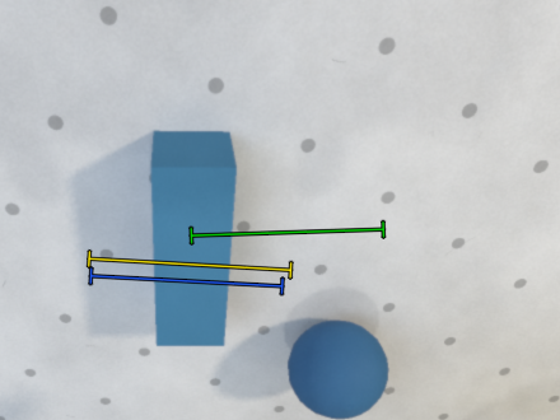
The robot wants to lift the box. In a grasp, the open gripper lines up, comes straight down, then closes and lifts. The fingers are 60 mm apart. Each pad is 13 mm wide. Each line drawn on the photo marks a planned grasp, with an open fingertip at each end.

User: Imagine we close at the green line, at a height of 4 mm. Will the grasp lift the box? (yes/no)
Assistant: no
